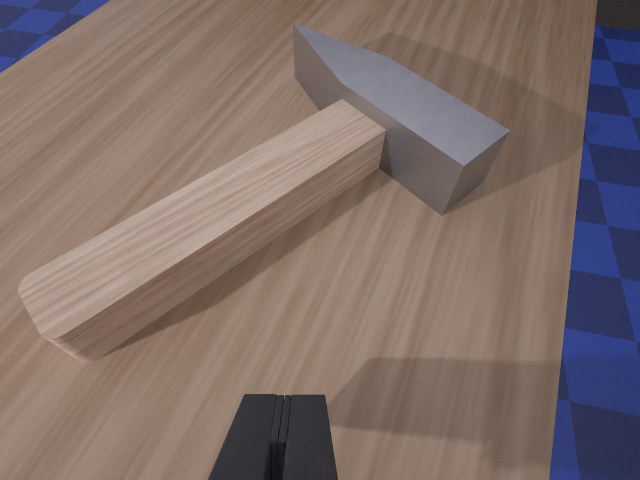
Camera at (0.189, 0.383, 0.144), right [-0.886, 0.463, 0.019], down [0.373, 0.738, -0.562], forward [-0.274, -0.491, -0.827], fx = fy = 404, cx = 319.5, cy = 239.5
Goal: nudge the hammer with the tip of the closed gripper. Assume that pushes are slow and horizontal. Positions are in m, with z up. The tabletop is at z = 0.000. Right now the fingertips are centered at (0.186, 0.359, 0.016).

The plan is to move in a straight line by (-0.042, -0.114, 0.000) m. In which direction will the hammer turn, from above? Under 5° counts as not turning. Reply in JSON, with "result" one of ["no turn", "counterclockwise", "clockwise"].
{"result": "clockwise"}
